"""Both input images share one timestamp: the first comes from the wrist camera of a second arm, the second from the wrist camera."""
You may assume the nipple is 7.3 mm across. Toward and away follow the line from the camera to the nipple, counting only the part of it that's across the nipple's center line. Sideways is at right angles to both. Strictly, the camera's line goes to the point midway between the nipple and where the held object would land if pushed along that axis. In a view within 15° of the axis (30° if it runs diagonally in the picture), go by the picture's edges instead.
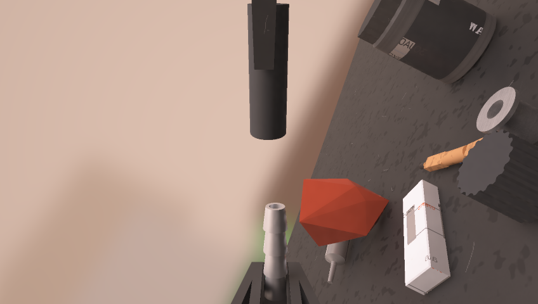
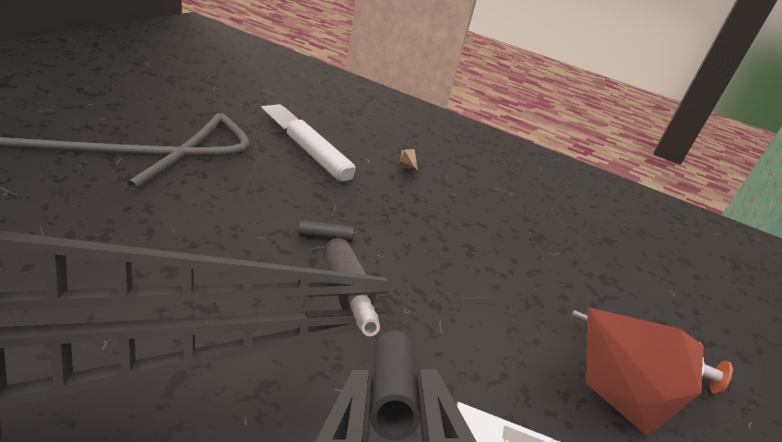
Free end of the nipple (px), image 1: (275, 206)
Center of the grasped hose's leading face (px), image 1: (268, 133)
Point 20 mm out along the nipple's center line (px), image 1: (275, 139)
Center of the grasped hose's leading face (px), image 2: (394, 348)
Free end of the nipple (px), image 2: (370, 327)
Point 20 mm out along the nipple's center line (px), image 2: (382, 354)
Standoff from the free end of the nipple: 21.0 mm
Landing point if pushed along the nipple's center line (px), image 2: (380, 321)
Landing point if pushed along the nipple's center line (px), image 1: (268, 202)
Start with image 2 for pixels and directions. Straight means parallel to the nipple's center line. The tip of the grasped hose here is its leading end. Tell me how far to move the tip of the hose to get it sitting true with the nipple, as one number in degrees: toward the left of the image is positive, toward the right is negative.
10.5°
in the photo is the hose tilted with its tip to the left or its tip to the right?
right
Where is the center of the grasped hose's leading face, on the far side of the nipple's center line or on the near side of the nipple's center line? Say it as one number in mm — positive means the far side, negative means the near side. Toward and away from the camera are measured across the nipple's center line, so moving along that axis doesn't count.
-0.5
